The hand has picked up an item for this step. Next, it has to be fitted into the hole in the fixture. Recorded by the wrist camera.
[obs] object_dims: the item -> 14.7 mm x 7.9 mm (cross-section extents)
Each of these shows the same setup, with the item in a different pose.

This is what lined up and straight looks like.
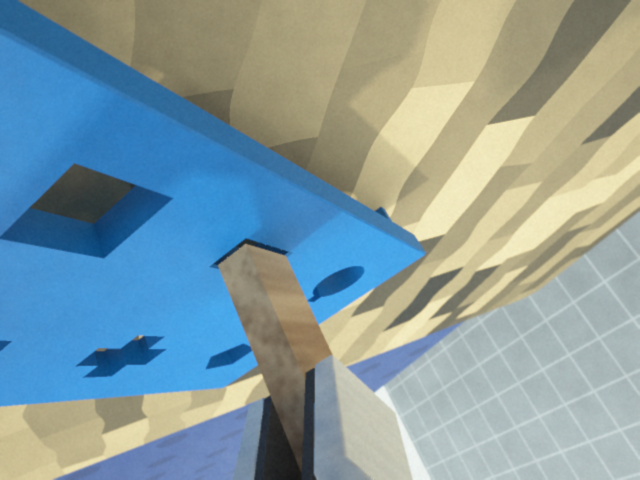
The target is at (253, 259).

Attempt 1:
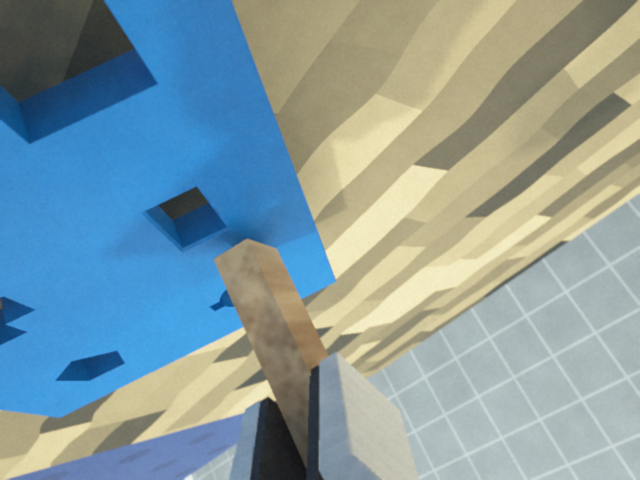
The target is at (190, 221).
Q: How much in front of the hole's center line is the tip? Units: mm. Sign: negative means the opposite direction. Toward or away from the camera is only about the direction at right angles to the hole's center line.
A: -14

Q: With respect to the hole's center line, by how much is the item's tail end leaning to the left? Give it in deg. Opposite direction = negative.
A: -2

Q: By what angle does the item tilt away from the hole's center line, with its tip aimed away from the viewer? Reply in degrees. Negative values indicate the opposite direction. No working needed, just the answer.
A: -9

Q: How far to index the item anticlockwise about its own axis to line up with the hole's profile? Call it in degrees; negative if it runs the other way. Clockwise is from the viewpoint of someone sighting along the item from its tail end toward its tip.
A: -14

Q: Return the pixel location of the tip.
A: (246, 252)

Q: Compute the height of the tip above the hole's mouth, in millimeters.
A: 3

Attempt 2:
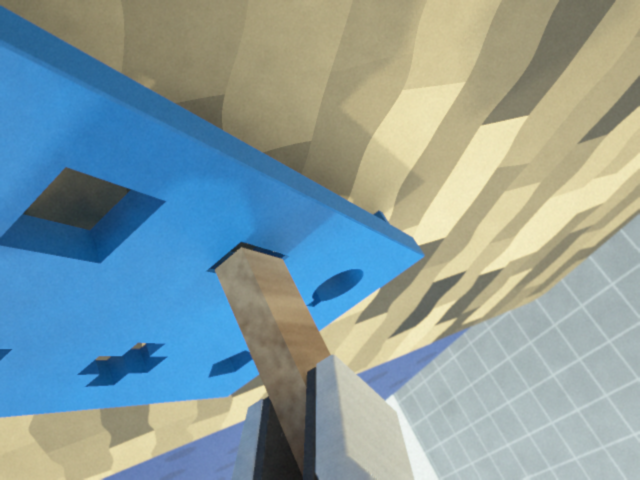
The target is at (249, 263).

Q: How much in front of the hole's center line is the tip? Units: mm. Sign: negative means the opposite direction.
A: 0

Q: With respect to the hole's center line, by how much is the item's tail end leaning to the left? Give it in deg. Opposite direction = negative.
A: 0

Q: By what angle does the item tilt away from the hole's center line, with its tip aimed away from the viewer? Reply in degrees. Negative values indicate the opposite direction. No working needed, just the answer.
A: 0

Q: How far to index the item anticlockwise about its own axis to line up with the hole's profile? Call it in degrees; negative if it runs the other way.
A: 0

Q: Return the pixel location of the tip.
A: (250, 263)

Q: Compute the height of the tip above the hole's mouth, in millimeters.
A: 0

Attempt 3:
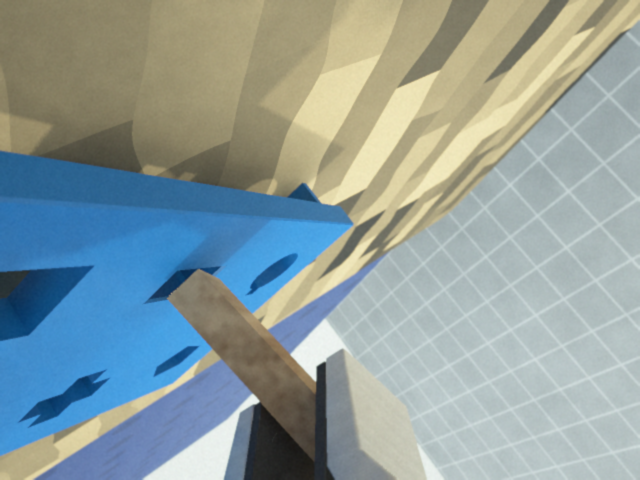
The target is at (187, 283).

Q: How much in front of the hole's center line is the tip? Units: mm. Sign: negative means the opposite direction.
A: 3

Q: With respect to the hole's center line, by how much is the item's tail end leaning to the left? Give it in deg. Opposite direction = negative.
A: -8

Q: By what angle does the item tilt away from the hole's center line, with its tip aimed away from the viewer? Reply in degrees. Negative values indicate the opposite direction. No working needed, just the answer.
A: 0

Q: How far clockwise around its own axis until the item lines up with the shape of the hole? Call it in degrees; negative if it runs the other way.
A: -21

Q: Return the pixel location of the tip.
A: (194, 287)

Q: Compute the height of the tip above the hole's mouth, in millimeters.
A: 2
